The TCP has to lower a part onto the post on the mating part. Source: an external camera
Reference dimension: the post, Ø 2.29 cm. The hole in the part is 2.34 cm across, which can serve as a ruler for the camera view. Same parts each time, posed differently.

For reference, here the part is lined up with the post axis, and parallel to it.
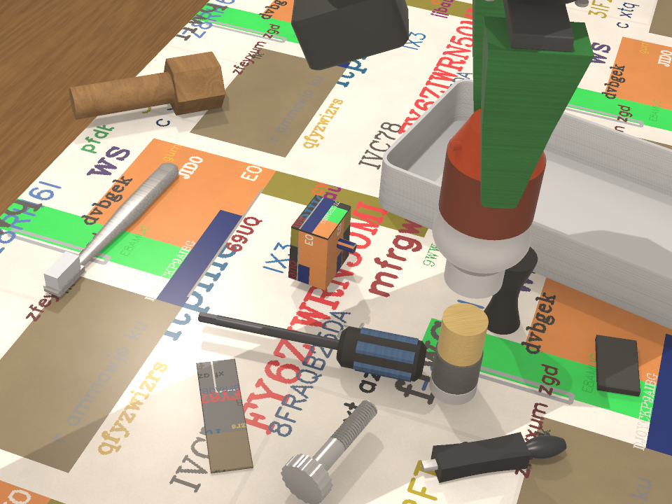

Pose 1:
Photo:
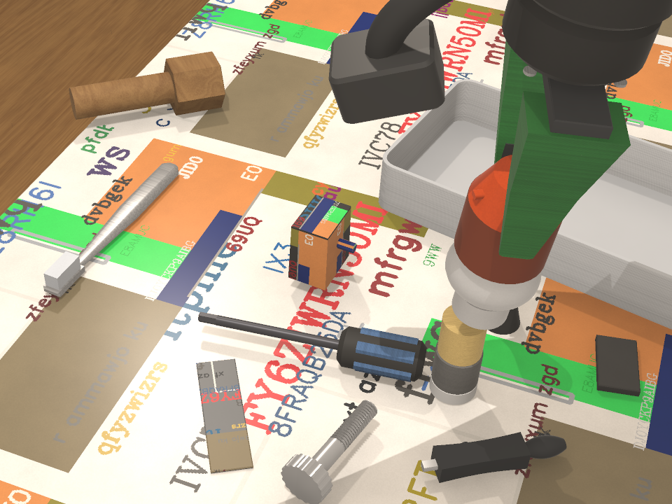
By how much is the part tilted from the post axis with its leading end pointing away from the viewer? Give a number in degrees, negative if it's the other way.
5
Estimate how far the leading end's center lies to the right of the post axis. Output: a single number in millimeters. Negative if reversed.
5.8

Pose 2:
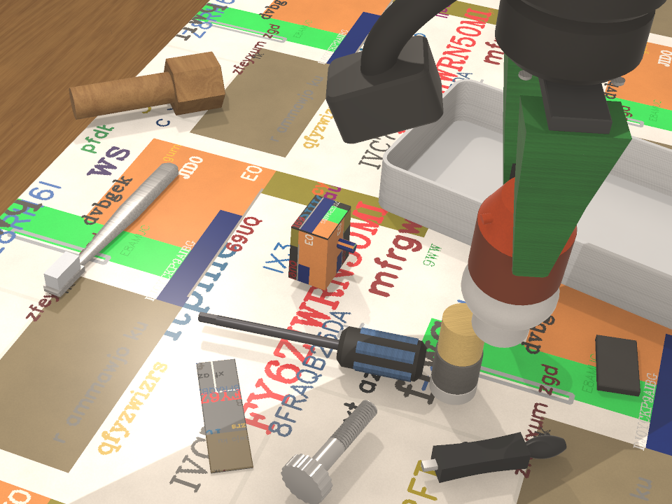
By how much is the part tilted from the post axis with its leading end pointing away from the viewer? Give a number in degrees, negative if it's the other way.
8
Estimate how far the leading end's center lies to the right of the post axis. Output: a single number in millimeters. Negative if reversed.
17.1

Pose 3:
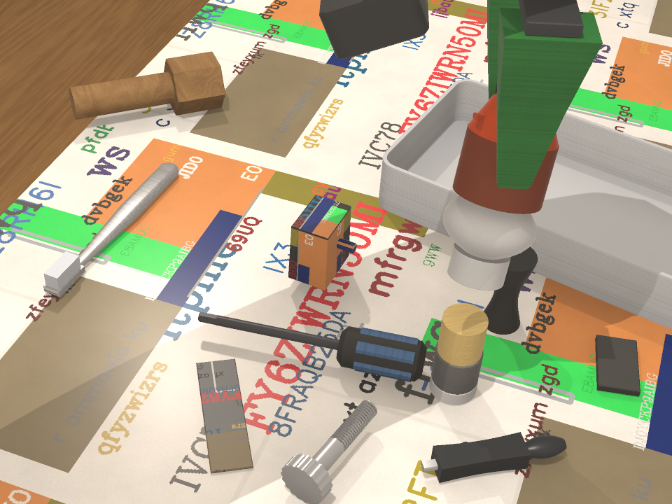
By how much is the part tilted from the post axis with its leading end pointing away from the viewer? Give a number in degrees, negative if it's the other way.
-20
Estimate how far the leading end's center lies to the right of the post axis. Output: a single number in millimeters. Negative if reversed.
0.9
